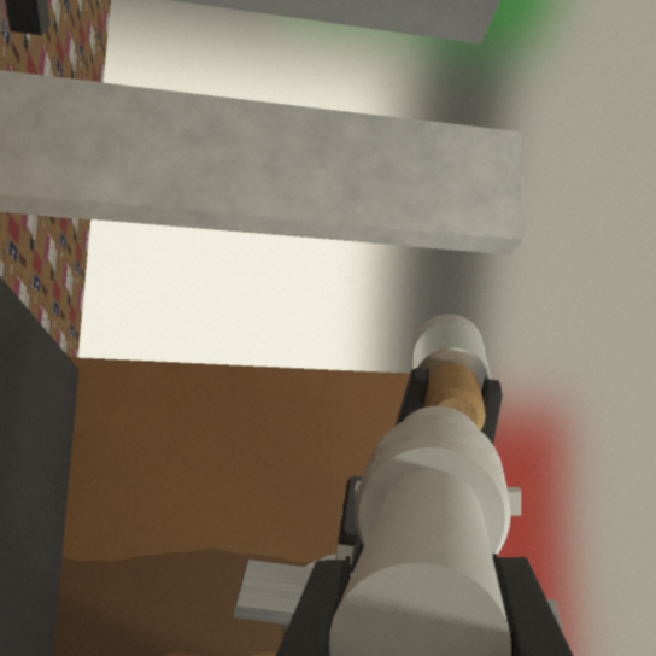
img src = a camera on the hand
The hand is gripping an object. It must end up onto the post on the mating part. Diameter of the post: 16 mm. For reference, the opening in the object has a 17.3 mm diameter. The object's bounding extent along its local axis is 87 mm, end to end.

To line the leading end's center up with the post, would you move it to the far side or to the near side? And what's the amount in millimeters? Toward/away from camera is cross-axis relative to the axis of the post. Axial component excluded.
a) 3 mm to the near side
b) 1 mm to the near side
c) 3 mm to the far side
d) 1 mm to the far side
c
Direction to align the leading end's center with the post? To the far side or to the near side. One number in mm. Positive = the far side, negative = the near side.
3
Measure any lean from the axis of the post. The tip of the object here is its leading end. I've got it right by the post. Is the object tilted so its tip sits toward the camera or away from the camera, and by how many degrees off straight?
Tip away from the camera, 10°
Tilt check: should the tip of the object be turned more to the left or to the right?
left
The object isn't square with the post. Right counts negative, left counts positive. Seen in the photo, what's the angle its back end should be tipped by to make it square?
-2°
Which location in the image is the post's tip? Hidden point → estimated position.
x=455, y=419
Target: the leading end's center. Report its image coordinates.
x=437, y=451
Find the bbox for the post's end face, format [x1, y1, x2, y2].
[432, 397, 477, 439]
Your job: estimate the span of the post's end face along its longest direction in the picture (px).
46
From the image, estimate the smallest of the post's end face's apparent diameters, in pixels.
42
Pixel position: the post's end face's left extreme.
x=432, y=420
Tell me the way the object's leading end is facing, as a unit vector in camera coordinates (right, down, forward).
[0.07, -0.20, 0.98]
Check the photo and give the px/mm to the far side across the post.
3.5
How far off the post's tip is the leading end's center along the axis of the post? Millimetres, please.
26 mm
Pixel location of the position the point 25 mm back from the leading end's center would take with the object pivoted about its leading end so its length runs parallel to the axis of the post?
x=439, y=504
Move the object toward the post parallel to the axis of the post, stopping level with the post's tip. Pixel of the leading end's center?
x=435, y=410
